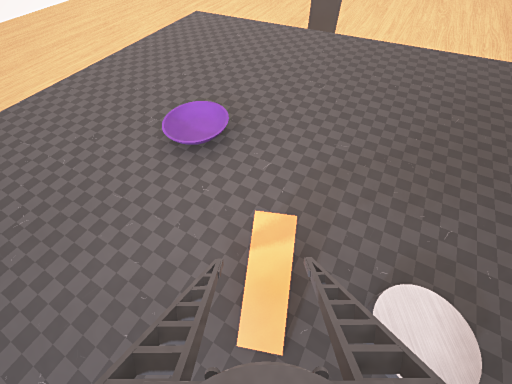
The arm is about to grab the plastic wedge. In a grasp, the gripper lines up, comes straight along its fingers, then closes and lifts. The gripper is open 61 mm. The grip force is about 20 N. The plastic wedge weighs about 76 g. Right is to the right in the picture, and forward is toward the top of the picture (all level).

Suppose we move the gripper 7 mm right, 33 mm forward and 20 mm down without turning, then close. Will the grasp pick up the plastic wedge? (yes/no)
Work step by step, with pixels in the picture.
Open fingertips: (237, 233) and (303, 232)
Their height above the table: 20 mm
Way in: clear.
The fingers overlap it by 28 mm from their tips.
Width at the pads: 37 mm
Once gripped, the pads press on it about 10° from head-on.
Weight: about 76 g
Center of mass: (270, 265)
The pads can hold that.
Answer: yes
